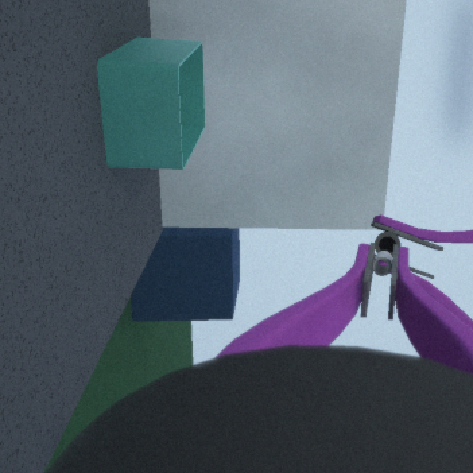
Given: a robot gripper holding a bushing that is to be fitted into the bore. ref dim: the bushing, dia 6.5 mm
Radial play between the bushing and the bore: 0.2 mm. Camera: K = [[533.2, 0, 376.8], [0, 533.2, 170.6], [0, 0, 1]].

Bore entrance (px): [387, 244]
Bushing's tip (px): [383, 259]
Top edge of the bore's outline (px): [387, 236]
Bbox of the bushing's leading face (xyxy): [375, 250, 392, 268]
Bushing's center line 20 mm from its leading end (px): [382, 265]
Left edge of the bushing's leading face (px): [375, 259]
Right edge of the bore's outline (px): [396, 244]
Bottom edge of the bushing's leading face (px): [383, 268]
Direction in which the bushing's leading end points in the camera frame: [0.04, 0.06, 1.00]
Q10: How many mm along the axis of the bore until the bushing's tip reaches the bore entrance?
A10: Can't tell exactly when looking along the axis: roughly 6 to 28 mm. A look from the side would help.
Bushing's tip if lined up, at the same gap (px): [388, 245]
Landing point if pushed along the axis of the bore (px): [383, 258]
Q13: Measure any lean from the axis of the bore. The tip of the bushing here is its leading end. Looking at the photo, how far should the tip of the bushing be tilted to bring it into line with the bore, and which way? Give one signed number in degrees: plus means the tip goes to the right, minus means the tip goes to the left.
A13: -2.3°
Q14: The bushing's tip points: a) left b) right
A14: b
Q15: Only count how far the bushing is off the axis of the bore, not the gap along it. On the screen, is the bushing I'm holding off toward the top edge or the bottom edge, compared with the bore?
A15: bottom
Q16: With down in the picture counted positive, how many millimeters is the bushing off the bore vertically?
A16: 5.2 mm
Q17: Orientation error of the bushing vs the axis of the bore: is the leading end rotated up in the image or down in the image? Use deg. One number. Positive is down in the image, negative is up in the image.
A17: -4.4
